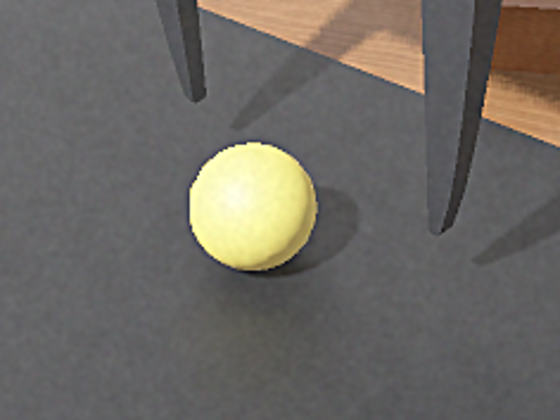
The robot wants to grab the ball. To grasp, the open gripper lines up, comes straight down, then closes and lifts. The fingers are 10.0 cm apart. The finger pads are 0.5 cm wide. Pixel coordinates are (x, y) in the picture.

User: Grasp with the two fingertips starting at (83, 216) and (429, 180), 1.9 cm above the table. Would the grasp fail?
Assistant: No
